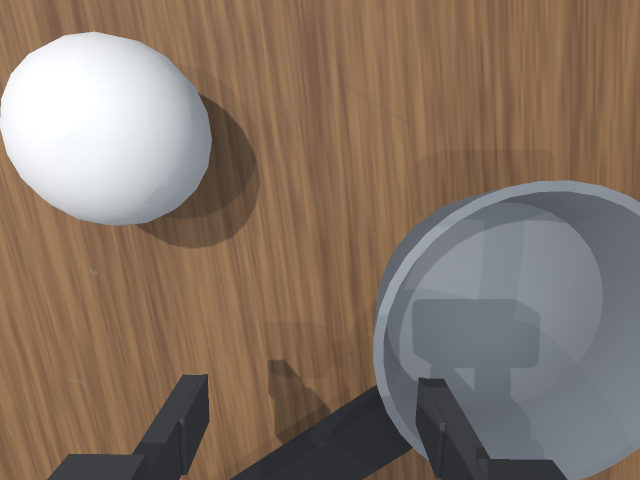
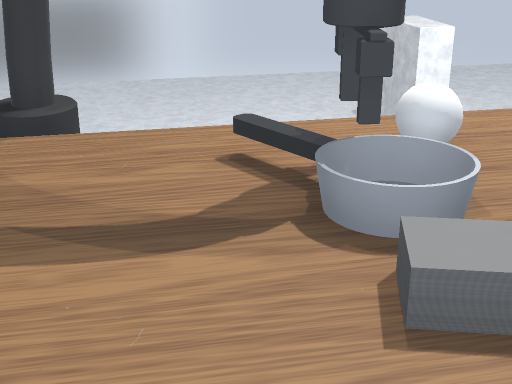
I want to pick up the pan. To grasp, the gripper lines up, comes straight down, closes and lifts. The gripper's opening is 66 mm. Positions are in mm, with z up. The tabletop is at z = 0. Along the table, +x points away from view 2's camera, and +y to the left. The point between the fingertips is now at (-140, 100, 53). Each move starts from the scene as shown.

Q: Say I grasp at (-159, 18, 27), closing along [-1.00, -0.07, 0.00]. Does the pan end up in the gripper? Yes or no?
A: No

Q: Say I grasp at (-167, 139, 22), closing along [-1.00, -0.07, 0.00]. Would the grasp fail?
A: Yes
